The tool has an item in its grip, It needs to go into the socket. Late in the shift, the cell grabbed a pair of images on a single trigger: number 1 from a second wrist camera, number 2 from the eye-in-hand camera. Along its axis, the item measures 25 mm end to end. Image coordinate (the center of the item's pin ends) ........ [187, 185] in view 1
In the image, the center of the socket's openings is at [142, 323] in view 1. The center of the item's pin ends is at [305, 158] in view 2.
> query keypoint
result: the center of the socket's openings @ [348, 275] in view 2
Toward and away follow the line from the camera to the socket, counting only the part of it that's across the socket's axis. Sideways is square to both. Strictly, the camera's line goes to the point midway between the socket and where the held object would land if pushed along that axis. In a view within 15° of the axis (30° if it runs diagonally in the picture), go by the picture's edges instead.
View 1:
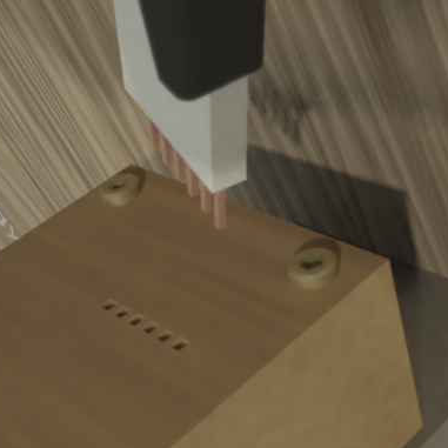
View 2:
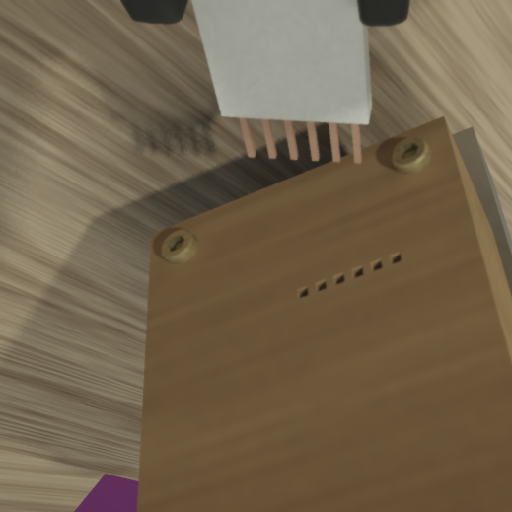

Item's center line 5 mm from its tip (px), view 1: [184, 145]
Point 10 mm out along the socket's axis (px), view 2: [310, 226]
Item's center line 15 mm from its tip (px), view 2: [286, 38]
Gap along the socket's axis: 10.3 mm
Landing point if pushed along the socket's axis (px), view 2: [342, 211]
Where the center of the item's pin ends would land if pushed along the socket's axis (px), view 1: [218, 267]
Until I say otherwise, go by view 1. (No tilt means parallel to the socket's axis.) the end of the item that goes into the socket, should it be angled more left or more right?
right
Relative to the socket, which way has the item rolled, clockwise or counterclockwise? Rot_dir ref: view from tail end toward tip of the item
Clockwise
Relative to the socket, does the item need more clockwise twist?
No.
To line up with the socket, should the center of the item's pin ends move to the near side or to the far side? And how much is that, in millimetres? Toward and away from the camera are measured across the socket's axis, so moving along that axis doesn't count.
Near side, 4.2 mm
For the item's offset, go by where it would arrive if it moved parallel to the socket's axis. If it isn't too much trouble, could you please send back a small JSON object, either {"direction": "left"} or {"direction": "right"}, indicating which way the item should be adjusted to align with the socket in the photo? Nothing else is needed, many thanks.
{"direction": "left"}
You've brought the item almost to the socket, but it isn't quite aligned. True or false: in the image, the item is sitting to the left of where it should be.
False
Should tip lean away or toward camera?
toward
